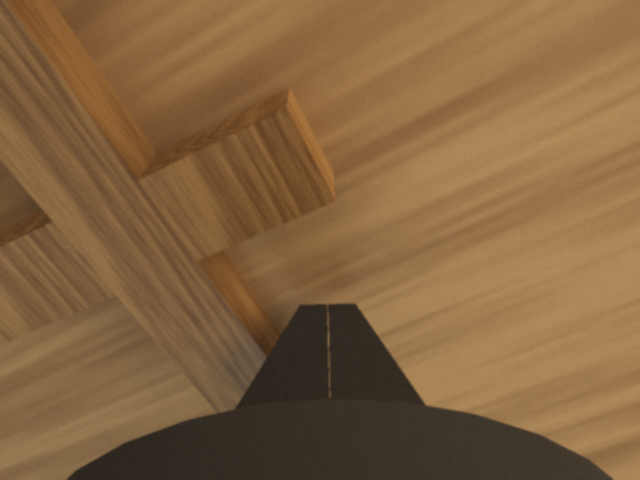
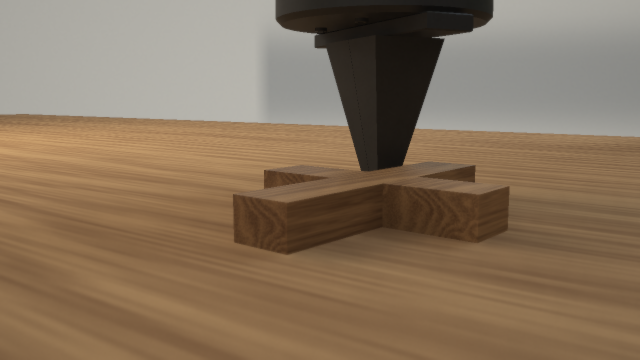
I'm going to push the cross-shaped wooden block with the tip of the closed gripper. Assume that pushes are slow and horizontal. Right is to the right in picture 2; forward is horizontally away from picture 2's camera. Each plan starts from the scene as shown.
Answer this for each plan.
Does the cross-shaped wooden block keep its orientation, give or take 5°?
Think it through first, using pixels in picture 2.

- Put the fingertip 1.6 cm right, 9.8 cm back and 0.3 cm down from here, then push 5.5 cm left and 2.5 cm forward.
Center of mass: (374, 197)
Path: (480, 240) to (270, 219)
Looking along the push, its line passes 3.6 cm left of the center of mass.
Pushing on the left turns it clockwise.
Answer: No.

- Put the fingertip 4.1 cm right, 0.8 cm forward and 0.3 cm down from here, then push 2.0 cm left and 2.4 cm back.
Center of mass: (374, 197)
Path: (473, 180) to (437, 189)
The line of the push goes through the center of mass.
That leaves almost no lever to turn it.
Answer: Yes.
